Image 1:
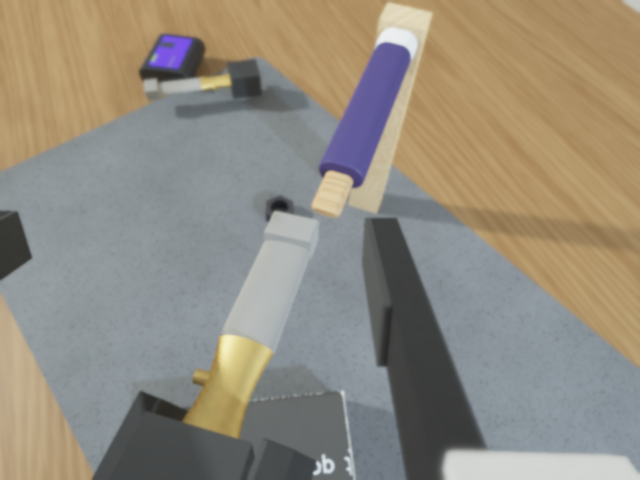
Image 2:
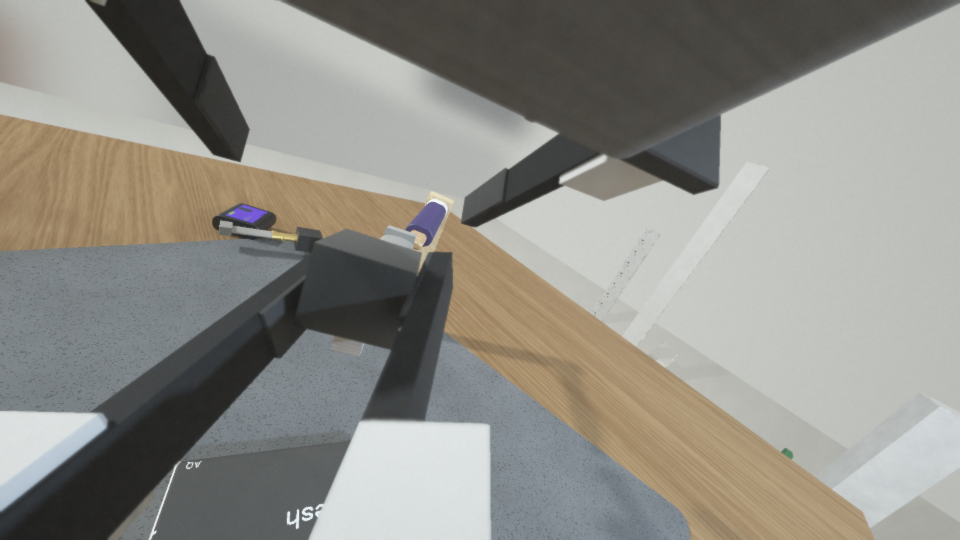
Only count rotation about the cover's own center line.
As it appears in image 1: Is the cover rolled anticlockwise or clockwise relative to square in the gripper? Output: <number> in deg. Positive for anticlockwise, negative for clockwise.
-19
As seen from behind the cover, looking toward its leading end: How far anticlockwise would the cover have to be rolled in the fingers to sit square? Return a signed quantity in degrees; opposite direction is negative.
+19
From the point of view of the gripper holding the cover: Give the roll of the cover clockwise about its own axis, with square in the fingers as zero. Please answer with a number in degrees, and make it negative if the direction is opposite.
+19
